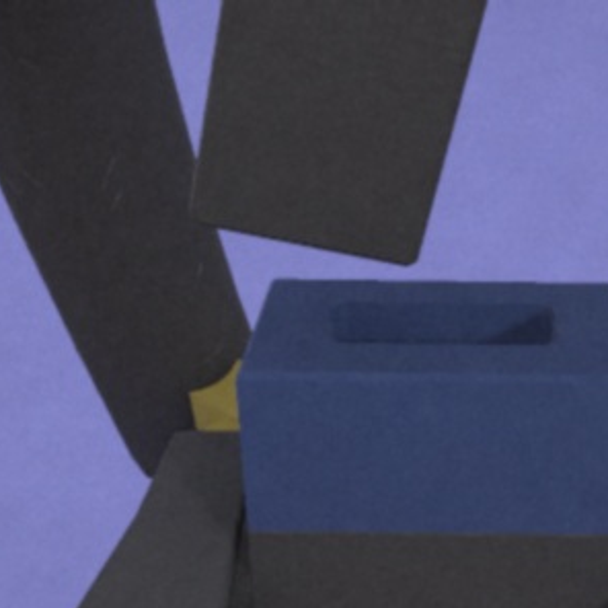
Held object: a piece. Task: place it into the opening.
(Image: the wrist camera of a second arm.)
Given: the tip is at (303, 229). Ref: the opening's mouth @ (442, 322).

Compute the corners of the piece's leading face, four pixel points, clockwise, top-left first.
(198, 191), (401, 233), (411, 268), (195, 224)
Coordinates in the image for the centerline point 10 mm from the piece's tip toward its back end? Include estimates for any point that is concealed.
(336, 73)
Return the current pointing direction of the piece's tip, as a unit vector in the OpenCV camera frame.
[-0.26, 0.81, 0.53]
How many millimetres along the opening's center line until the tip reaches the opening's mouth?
6.1 mm
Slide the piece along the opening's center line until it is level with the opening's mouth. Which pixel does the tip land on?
(308, 318)
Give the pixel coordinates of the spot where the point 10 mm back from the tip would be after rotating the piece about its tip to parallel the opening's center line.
(295, 66)
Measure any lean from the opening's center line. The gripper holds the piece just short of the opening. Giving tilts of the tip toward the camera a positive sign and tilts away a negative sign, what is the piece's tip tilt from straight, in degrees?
-3°
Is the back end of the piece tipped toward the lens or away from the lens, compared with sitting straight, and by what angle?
Toward the lens, 3°
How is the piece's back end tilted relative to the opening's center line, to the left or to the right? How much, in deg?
14° right
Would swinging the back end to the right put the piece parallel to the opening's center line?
no
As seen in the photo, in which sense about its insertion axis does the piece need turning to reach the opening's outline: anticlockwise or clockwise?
clockwise
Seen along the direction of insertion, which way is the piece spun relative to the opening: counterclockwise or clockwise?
It's spun counterclockwise.
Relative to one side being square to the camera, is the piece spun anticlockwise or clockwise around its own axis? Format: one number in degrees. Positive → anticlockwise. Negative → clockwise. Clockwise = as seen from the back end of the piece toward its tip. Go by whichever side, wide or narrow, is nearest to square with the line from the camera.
7
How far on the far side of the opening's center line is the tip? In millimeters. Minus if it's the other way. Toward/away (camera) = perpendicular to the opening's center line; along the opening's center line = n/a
1.0
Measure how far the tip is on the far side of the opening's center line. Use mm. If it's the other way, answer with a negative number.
1.0
